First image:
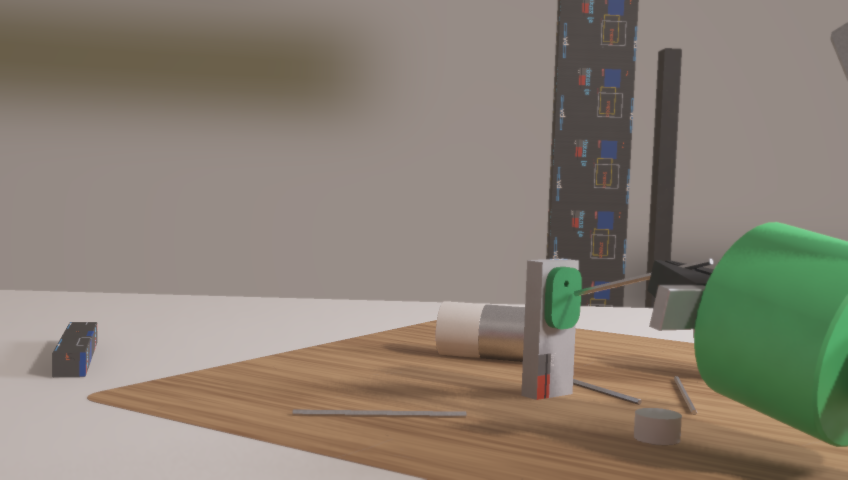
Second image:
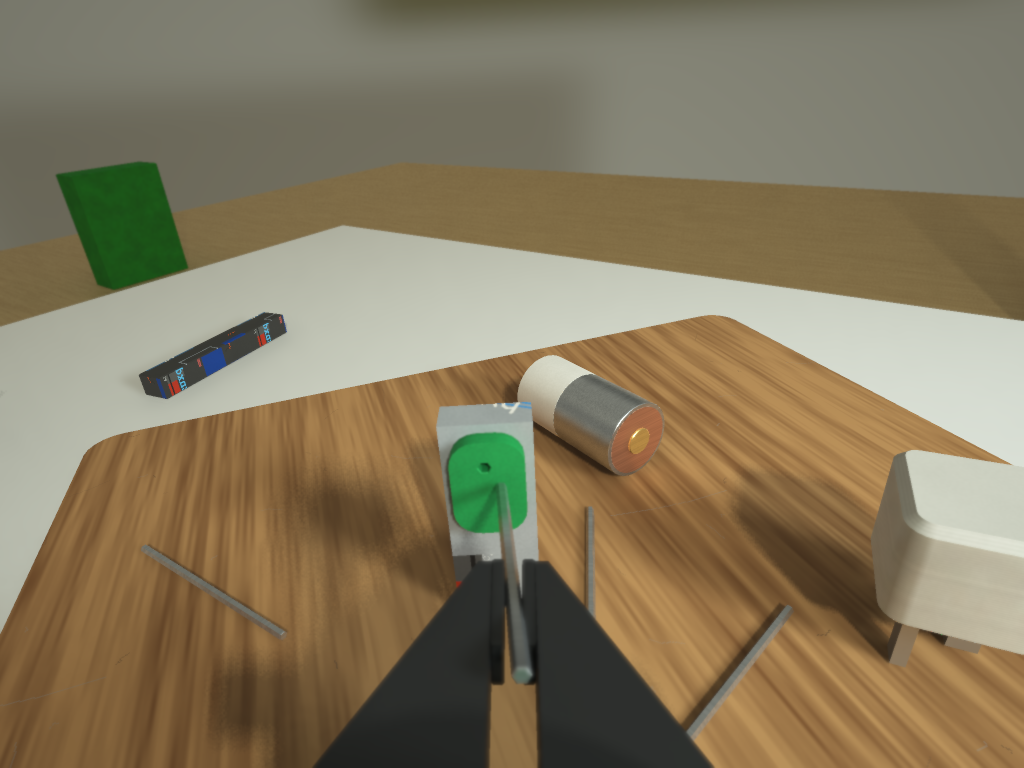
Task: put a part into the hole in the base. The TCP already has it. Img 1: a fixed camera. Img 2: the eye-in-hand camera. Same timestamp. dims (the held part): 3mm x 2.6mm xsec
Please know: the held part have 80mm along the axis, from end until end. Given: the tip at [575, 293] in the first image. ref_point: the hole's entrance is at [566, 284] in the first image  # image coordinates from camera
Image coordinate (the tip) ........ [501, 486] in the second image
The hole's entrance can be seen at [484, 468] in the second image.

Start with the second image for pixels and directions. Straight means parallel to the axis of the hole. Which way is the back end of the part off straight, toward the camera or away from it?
Toward the camera, by 17°.

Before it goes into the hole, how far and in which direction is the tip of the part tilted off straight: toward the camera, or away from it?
17° away from the camera

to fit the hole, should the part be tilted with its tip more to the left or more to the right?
right

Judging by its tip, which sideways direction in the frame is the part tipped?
Left

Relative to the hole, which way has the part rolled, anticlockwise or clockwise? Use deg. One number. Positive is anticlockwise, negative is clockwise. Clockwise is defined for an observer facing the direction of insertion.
-3

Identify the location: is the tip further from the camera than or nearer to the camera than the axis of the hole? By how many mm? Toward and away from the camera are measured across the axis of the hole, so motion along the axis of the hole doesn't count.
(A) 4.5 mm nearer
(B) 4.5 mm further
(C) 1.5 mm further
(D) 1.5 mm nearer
B

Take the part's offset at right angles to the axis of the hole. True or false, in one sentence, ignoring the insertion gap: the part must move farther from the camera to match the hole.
False, it must not move farther from the camera.

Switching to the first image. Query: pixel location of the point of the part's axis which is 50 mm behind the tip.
[656, 274]

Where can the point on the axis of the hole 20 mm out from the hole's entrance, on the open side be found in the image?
[596, 288]

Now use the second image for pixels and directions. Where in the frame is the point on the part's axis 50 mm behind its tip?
[511, 576]

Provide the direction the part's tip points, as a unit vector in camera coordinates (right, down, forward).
[-0.06, -0.18, 0.98]

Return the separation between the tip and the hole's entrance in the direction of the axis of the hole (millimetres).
2.3 mm

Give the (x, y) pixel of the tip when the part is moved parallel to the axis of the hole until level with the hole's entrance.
[501, 481]

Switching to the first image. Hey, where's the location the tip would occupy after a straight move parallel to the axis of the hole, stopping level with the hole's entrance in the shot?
[571, 293]

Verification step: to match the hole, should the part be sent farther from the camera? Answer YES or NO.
NO
